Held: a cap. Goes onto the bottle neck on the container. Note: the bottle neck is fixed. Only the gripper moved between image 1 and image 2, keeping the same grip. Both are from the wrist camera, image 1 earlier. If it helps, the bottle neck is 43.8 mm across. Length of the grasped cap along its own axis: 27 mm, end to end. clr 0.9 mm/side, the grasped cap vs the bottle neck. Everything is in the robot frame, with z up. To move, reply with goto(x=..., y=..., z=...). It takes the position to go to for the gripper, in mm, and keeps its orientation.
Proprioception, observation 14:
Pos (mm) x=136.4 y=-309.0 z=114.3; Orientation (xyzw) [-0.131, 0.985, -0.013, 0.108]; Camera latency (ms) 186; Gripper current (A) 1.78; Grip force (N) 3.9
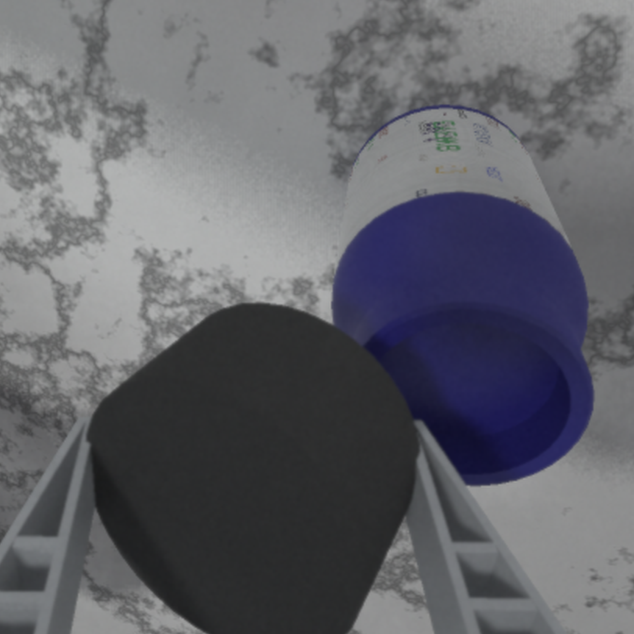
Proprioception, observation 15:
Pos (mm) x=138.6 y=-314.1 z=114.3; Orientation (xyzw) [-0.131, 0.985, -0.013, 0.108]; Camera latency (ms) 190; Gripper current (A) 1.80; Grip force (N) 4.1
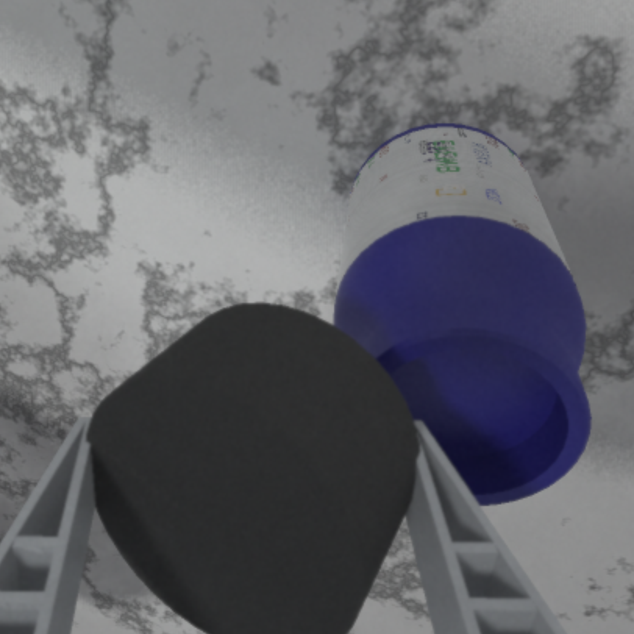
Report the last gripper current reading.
1.80 A
